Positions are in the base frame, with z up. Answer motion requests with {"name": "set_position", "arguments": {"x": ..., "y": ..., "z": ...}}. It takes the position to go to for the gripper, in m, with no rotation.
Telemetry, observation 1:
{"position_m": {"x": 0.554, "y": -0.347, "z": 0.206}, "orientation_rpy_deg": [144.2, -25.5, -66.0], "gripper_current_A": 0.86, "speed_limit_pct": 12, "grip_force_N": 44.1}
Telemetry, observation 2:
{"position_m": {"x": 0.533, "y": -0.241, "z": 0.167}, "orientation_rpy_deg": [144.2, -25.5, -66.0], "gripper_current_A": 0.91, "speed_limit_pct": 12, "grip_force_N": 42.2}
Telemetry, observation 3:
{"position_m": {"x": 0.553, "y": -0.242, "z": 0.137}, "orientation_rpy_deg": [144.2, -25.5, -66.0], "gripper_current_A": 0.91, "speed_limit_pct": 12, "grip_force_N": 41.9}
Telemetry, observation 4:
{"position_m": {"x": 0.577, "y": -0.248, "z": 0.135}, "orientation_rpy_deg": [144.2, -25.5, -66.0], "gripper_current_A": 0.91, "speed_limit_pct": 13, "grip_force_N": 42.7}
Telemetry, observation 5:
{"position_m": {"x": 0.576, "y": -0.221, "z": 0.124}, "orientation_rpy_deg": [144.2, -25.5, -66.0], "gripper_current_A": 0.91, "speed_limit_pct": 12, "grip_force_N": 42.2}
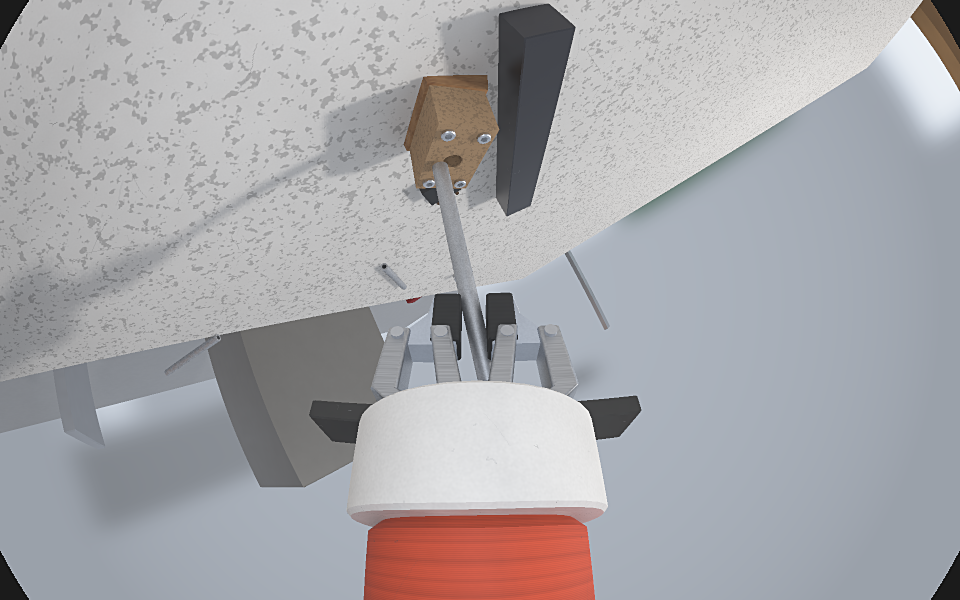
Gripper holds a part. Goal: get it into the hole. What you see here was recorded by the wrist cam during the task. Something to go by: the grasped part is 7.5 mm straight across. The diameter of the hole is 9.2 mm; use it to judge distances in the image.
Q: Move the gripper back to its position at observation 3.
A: {"name": "set_position", "arguments": {"x": 0.553, "y": -0.242, "z": 0.137}}
